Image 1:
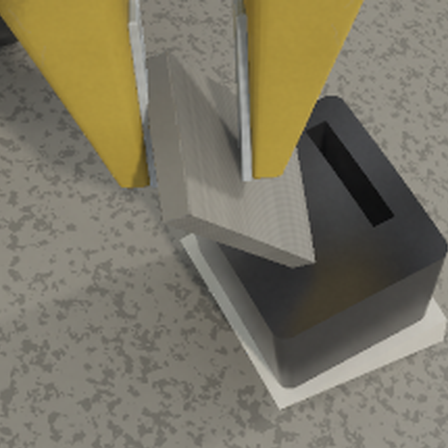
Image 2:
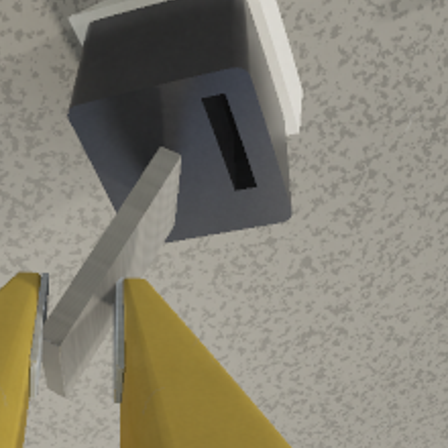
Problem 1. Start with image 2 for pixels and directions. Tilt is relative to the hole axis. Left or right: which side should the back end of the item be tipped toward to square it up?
Right

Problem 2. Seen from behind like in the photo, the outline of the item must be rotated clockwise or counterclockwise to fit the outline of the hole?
counterclockwise

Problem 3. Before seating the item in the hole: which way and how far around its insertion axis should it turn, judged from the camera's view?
counterclockwise 24°

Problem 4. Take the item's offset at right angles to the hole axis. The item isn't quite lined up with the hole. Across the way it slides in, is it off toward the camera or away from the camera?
away

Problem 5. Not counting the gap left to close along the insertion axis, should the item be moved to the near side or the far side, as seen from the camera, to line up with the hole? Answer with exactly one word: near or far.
near

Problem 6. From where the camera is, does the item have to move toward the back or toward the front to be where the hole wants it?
front

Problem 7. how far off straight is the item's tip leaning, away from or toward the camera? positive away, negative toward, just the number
-11°

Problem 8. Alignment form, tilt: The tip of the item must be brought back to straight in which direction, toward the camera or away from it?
The tip must be brought back 11° away from the camera.

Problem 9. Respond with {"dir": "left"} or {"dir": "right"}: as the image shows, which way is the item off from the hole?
{"dir": "left"}

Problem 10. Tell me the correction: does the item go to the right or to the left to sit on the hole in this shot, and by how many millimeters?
To the right, 12.5 millimeters
